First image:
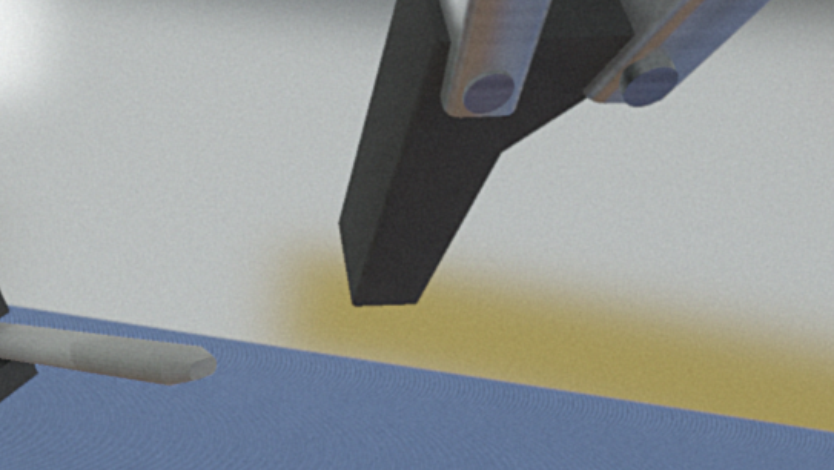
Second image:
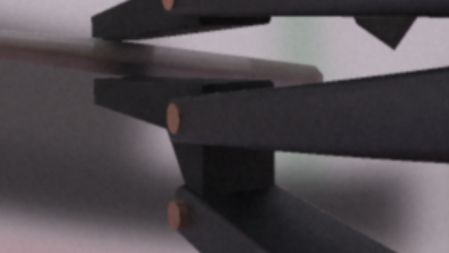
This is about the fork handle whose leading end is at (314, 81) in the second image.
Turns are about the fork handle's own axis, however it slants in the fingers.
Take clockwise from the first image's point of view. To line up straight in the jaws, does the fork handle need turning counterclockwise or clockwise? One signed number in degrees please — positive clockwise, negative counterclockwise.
-18
